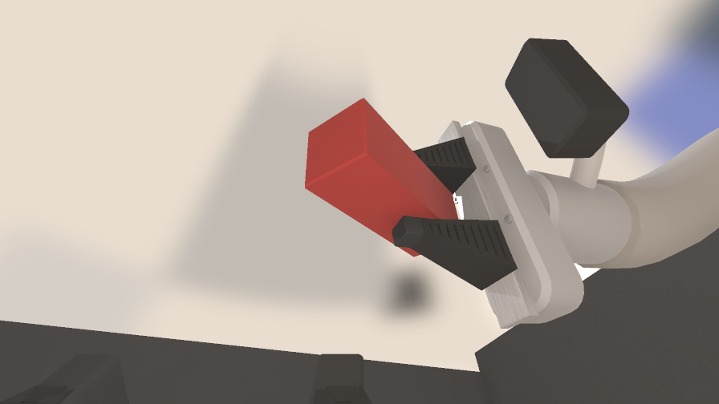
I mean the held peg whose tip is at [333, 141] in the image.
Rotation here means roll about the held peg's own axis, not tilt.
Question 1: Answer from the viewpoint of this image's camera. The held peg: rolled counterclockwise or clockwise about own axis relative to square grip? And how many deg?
clockwise, 3.5°
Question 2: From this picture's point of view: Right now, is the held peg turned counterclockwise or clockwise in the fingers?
clockwise
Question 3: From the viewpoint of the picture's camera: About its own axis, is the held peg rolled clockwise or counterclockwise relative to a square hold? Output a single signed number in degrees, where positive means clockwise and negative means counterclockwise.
3.5
